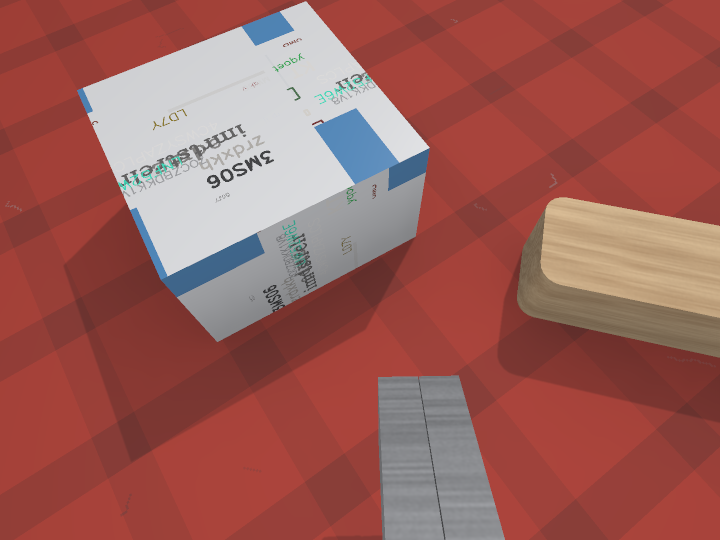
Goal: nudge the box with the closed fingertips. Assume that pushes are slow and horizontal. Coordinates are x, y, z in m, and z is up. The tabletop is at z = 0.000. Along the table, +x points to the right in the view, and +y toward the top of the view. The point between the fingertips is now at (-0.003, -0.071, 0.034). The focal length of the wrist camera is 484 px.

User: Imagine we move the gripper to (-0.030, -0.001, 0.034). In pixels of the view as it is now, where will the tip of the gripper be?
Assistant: (305, 149)

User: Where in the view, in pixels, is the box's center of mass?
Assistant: (262, 170)

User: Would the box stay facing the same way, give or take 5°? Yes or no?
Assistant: No

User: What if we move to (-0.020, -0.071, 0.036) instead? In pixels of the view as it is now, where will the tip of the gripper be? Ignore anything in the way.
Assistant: (335, 401)

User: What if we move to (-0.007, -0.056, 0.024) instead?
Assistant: (391, 349)

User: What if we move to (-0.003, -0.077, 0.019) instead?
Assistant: (412, 441)

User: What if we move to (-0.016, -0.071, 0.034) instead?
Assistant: (352, 403)
